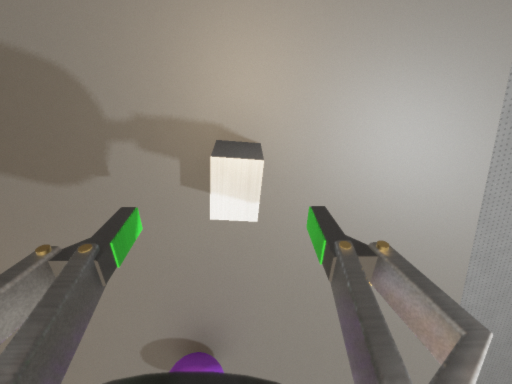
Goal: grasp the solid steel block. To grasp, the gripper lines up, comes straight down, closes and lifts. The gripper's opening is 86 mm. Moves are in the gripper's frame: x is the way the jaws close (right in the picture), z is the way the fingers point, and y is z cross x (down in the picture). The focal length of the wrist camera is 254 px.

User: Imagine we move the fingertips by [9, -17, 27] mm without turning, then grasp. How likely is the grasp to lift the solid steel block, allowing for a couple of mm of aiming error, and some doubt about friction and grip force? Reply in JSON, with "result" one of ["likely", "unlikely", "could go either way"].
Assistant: {"result": "likely"}

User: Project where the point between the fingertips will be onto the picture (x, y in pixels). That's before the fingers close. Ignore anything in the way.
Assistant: [242, 168]

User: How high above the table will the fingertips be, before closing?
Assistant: 17 mm

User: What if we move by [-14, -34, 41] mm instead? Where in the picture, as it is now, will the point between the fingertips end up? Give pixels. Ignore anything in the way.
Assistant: [204, 131]

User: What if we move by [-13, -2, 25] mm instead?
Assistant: [206, 191]

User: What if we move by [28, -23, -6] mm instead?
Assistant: [284, 182]

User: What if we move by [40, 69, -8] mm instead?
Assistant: [292, 317]

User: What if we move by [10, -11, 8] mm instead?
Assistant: [244, 190]

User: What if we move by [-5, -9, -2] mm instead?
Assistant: [213, 205]

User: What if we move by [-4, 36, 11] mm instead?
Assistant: [221, 256]

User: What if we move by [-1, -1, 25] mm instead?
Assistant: [225, 193]
